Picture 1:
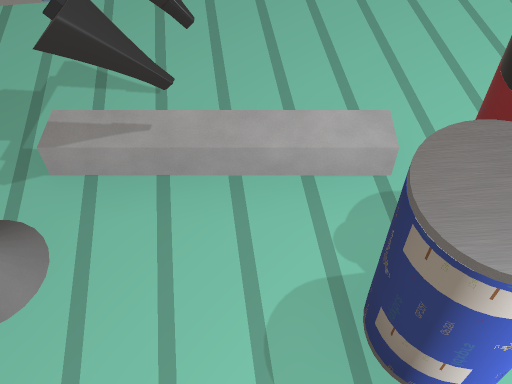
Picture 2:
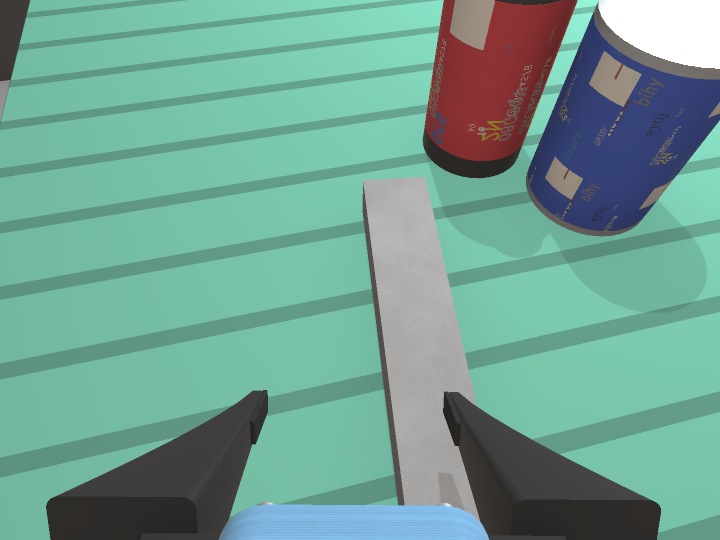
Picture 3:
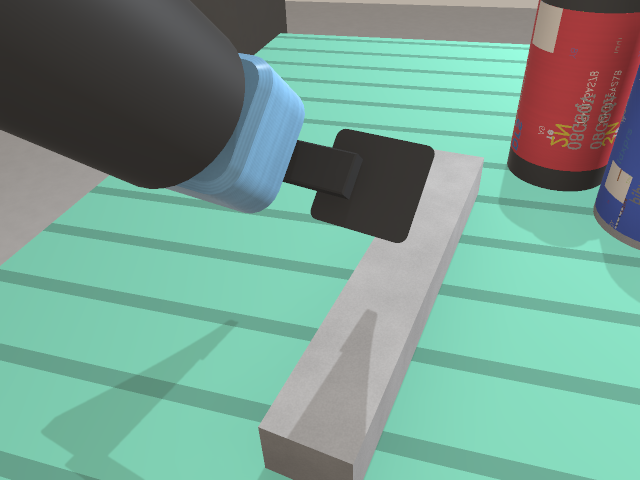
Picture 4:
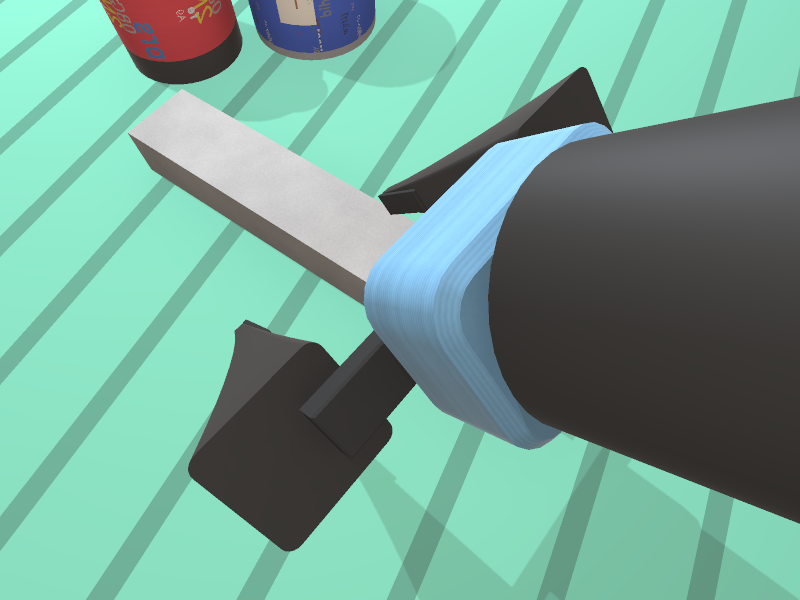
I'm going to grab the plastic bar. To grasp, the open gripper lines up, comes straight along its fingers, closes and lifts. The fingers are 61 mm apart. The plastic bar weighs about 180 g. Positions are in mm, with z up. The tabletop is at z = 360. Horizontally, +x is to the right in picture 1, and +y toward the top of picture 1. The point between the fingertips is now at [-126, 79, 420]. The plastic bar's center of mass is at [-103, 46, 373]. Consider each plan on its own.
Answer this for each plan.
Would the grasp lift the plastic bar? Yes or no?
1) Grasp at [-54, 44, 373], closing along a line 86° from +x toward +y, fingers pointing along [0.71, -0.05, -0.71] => Yes
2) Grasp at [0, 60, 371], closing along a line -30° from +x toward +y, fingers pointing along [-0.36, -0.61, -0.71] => No
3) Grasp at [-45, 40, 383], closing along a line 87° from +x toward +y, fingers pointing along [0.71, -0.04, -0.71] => Yes
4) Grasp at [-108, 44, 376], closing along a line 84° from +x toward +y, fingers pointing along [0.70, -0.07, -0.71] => Yes
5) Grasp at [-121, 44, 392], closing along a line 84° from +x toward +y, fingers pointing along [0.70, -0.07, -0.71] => No
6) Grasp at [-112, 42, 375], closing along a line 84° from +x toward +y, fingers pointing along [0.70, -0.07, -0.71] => Yes
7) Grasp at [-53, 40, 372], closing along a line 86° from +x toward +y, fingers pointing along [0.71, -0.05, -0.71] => Yes
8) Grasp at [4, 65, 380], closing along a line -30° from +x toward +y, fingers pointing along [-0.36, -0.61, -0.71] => No
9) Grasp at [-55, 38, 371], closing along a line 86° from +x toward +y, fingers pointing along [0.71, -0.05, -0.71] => Yes
